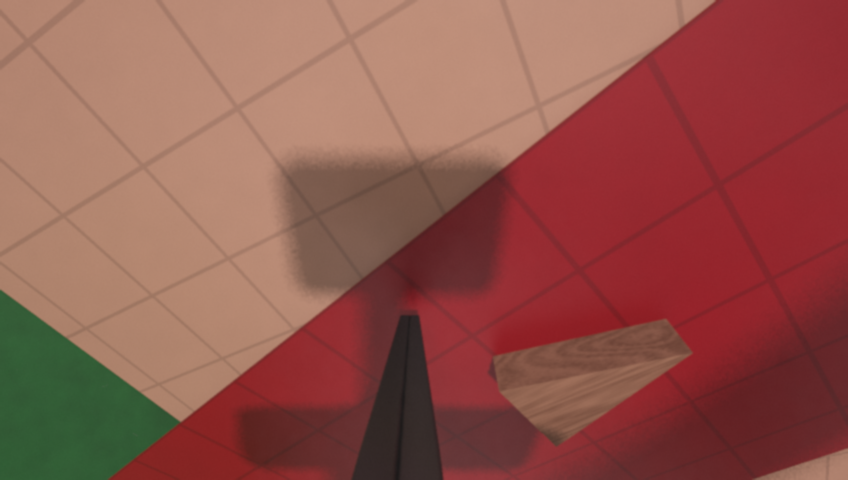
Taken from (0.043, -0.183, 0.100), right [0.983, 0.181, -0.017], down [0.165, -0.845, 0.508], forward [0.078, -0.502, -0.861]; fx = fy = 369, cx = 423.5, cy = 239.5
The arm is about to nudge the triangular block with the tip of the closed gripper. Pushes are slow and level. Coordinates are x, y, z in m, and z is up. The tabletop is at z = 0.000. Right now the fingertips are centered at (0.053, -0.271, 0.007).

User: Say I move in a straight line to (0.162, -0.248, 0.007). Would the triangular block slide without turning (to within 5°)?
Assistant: Yes
